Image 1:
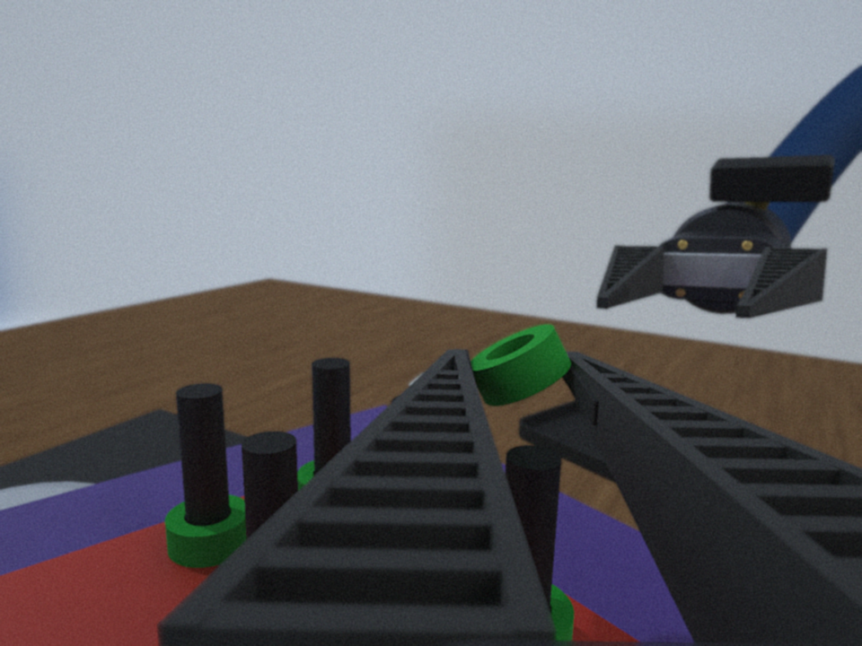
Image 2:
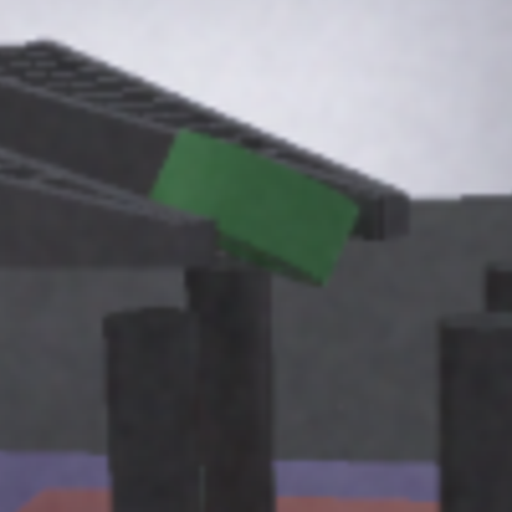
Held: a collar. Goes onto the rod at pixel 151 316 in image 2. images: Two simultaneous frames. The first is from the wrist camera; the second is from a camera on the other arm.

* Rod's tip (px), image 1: [533, 456]
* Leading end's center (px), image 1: [527, 382]
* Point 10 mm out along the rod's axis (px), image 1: [536, 414]
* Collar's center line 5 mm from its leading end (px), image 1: [518, 364]
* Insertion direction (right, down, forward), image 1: [-0.02, 0.97, 0.24]
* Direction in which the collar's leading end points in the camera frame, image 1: [0.45, 0.88, 0.14]
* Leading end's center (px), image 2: [234, 249]
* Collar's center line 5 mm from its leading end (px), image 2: [251, 210]
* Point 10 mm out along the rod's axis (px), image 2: [148, 237]
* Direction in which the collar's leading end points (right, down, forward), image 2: [-0.40, 0.91, 0.03]
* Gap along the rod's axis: 11 mm
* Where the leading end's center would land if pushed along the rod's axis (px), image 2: [236, 336]
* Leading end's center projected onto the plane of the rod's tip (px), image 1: [524, 422]
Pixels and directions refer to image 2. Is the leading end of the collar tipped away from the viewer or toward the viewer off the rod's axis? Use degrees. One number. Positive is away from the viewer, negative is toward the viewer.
-13
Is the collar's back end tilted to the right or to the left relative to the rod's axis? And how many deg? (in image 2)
Right, 25°
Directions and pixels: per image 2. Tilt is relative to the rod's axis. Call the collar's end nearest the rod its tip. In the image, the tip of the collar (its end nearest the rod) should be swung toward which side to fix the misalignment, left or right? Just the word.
right
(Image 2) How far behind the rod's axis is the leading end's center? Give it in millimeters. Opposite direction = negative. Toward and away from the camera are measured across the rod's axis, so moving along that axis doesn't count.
-16
